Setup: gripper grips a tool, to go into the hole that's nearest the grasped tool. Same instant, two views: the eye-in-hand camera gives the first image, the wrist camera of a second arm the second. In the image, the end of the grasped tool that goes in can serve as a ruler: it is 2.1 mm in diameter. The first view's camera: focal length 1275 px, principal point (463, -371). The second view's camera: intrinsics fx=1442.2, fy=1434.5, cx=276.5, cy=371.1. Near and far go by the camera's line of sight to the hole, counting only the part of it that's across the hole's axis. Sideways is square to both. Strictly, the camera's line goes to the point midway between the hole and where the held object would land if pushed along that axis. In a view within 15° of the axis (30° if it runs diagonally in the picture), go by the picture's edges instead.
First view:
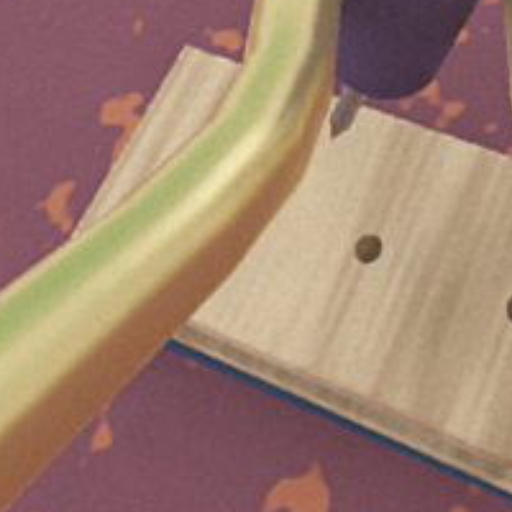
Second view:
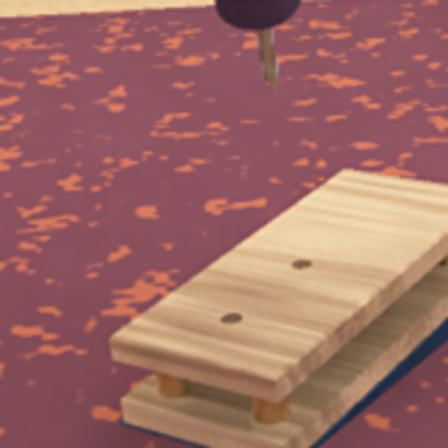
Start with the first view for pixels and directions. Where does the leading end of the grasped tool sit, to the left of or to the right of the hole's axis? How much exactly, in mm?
1.7 mm right

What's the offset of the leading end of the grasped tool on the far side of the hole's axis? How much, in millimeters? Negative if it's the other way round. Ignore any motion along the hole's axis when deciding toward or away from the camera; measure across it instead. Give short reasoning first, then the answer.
The first view: tip at (331, 137), hole at (368, 248)
The second view: tip at (273, 90), hole at (301, 264)
Let g be the gap along the axis, d the offset away from the first view's camera, and s the offset to the right in the first view
s ≈ 1.7 mm
In the first view it looks 9.6 mm out along the axis: 0.42 g + 0.91 d - 0.01 s = 9.6
In the second view it looks 23.1 mm out along the axis: 0.9 g + 0.13 d - 0.42 s = 23.1
Solving: g = 26.7 mm, d = -1.8 mm
So: -1.8

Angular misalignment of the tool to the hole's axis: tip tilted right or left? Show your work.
Tip at (331, 137)
20 mm back along its center line: (393, 15)
If it were straight, that would be at (274, 24)
The difference has a component of 109.0 px right
At about 12.71 px/mm, that's 109.0 / 12.71 = 8.6 mm
Its tail end leans asin(8.6 / 20) = 25° that way, so its tip points left
So: Left
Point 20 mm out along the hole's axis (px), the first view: (324, 164)
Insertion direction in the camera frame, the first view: [0.16, 0.72, 0.67]
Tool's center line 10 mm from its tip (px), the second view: (264, 36)
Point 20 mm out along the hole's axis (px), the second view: (287, 132)
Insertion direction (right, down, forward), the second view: [0.10, 0.86, 0.50]
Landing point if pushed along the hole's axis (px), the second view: (293, 272)
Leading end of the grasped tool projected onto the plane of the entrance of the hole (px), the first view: (390, 254)

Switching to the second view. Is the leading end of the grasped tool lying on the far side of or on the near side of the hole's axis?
Near side

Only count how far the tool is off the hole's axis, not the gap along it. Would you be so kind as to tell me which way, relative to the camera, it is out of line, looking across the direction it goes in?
Toward the camera

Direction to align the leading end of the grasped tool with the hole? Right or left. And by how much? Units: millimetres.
1.2 mm right
